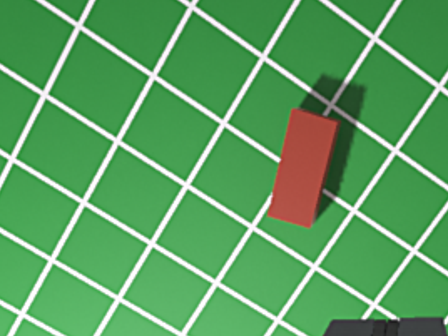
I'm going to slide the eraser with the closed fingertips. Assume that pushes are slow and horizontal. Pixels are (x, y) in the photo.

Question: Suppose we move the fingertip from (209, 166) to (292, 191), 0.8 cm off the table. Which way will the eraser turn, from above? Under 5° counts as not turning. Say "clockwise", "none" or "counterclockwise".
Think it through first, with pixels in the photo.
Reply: In the photo, it goes mostly right.
The center of mass is at (304, 168).
The push's line passes below the center of mass.
Pushing right, below the center of mass, turns it counterclockwise.
Answer: counterclockwise
